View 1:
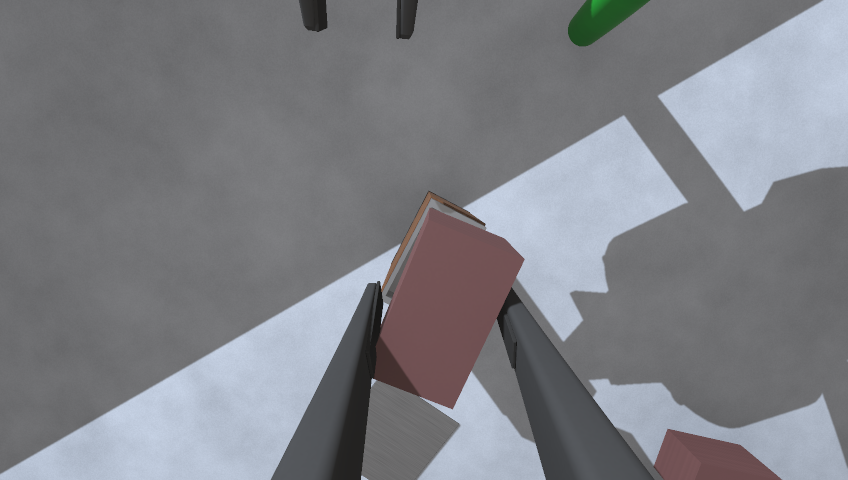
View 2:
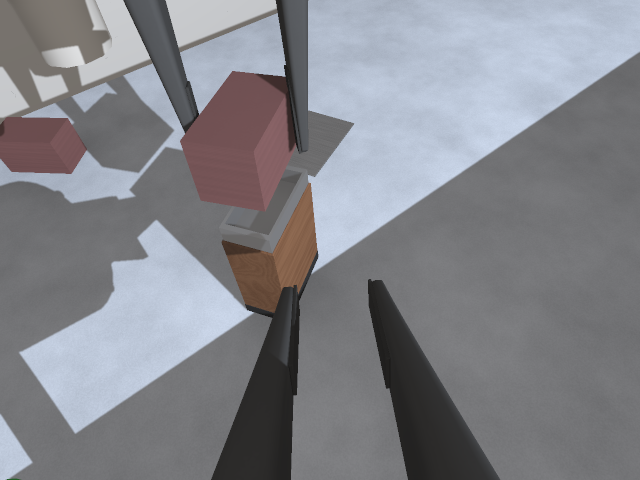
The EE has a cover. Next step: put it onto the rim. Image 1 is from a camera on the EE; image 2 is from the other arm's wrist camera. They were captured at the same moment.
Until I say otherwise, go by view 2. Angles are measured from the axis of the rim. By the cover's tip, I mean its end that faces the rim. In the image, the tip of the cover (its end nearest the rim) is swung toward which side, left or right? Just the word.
left

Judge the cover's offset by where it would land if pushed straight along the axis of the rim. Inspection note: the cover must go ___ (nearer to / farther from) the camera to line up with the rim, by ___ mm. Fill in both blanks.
Nearer to, 5 mm

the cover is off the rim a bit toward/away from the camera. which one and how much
away, 5 mm

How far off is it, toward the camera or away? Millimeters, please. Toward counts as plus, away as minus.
-5 mm

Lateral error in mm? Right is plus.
-2 mm

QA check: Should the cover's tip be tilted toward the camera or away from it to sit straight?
The tip should be tilted 2° away from the camera.

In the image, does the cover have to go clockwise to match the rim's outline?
Yes.

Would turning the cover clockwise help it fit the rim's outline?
Yes.

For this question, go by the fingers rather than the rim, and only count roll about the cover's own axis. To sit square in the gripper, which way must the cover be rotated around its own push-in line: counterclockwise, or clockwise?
It must be rotated counterclockwise, by 27 degrees.

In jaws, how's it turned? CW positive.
+27°

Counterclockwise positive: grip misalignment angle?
-27°
